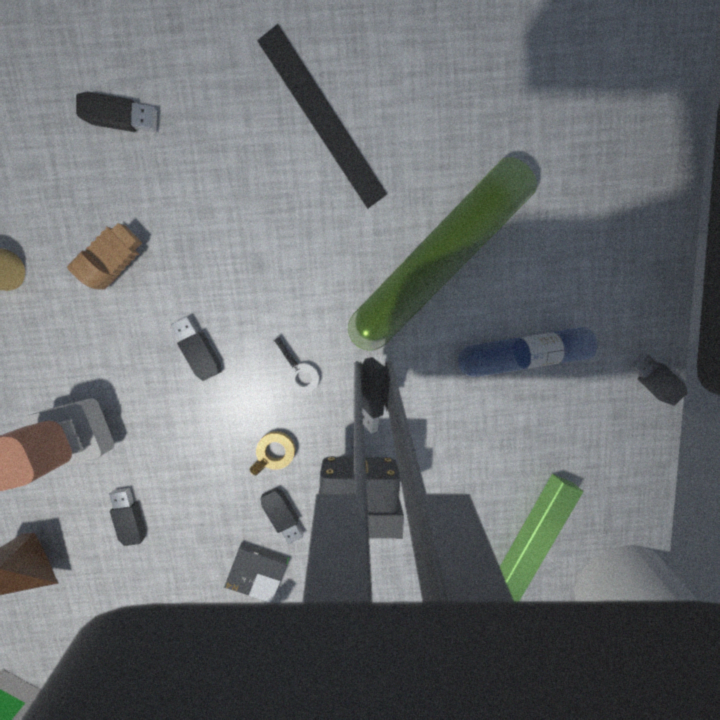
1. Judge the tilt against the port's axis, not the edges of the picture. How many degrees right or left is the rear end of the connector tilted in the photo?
2° right.
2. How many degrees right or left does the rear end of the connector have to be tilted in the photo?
2° left.
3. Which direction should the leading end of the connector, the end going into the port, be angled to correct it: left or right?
right
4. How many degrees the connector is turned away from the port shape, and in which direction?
30° counterclockwise
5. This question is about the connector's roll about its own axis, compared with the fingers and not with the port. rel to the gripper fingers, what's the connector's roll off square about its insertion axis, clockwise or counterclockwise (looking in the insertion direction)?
counterclockwise
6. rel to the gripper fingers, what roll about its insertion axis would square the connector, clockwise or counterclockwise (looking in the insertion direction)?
clockwise
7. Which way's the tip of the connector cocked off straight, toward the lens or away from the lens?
Away
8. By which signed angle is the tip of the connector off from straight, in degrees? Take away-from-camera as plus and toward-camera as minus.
+18°
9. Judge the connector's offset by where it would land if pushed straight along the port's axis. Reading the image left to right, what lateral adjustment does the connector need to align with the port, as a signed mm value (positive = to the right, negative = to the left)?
-3.0 mm
